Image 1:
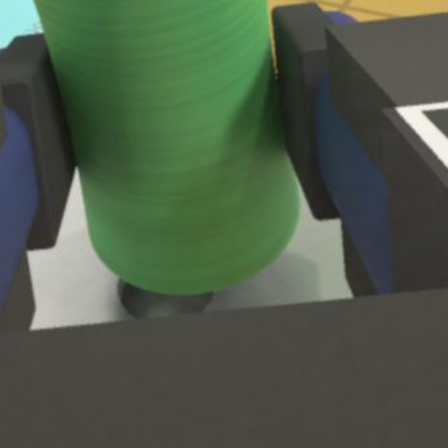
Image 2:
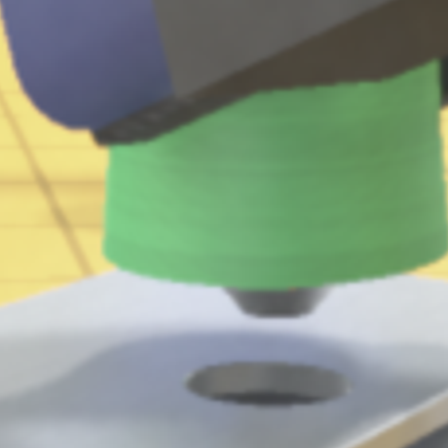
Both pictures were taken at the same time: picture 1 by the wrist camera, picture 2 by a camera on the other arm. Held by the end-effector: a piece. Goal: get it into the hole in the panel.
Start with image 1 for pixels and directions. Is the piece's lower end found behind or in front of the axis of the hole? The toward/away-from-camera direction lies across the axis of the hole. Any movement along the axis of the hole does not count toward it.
behind
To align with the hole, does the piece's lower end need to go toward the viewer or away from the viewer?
toward
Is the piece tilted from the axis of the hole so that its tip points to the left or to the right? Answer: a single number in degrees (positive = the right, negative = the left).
2.7
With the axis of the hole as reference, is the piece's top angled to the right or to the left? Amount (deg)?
left, 2.7°
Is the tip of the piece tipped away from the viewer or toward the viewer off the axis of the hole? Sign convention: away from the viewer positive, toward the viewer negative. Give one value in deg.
-1.1
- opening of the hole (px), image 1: (166, 283)
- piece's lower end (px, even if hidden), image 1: (197, 233)
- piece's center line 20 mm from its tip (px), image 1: (181, 151)
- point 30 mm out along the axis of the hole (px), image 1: (146, 161)
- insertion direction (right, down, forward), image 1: [0.12, 0.81, 0.57]
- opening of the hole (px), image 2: (267, 382)
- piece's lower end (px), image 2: (279, 309)
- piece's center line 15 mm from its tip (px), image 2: (276, 171)
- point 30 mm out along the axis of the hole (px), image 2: (275, 94)
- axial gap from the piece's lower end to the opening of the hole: 5.8 mm
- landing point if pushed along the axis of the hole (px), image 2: (278, 362)
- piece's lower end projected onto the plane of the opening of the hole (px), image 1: (200, 255)
